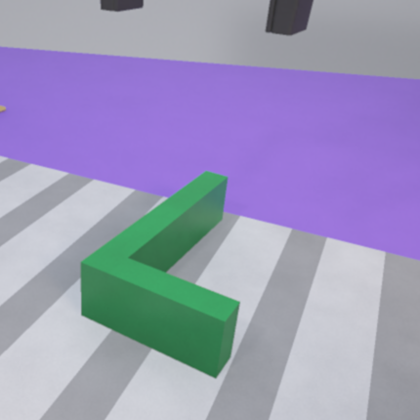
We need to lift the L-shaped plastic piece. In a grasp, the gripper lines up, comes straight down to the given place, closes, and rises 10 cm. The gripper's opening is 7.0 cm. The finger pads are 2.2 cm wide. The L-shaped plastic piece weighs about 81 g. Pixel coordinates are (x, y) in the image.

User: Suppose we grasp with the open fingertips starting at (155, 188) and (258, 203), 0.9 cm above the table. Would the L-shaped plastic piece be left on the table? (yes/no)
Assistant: yes
